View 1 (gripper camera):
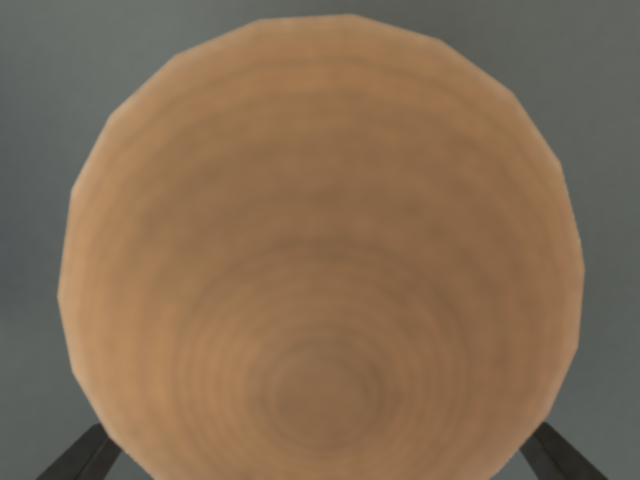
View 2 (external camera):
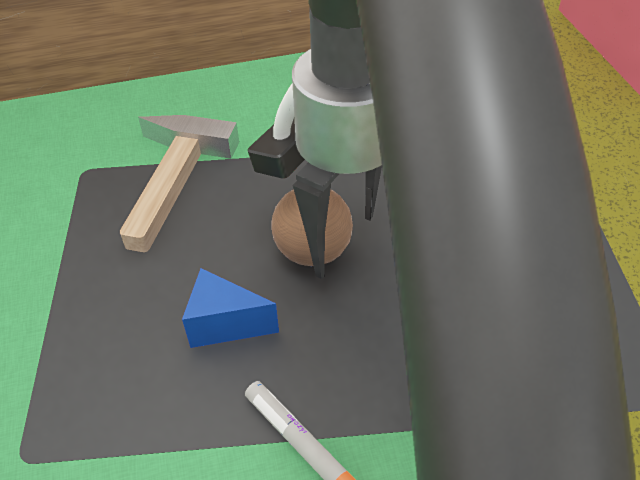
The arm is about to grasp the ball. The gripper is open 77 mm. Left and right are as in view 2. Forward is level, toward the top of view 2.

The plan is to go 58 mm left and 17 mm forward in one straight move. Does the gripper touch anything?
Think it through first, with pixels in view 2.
Path of the gripper's tip: (345, 246) to (281, 233)
Height above the table: 29 mm to 29 mm
After 18 mm, a finger hits the ball at (346, 208).
Answer: Yes.
